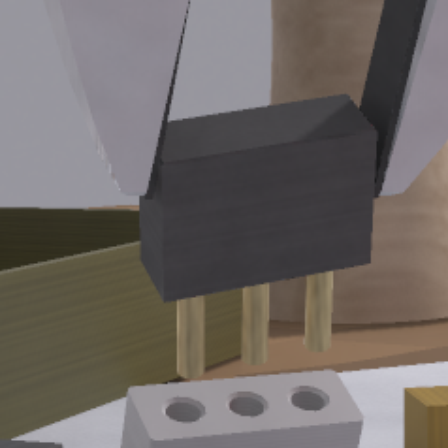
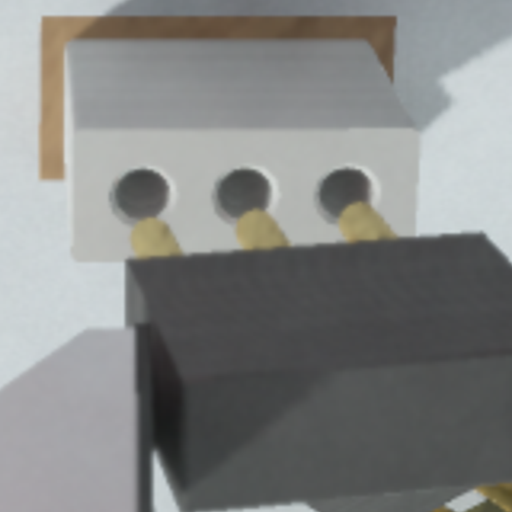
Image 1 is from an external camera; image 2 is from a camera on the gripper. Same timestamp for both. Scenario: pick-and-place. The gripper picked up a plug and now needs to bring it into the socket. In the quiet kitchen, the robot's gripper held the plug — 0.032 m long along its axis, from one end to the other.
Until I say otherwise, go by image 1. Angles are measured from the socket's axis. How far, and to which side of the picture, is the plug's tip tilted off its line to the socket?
7° to the right

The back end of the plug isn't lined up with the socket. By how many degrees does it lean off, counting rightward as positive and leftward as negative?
-7°

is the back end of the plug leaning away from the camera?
no
